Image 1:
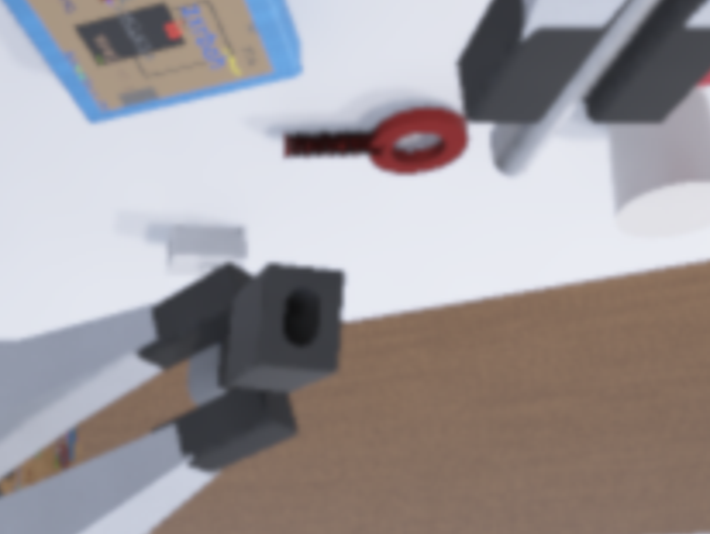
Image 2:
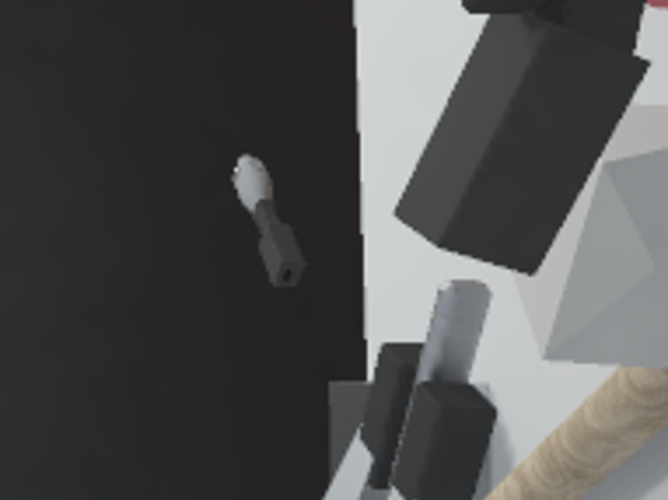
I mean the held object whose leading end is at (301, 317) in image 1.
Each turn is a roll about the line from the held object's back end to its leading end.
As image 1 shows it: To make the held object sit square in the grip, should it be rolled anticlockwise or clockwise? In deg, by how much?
15° anticlockwise

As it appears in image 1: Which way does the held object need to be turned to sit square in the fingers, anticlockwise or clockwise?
Anticlockwise

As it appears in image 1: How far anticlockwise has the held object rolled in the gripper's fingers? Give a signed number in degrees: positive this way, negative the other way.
-15

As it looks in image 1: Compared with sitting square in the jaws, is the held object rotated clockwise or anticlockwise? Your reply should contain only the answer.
Clockwise
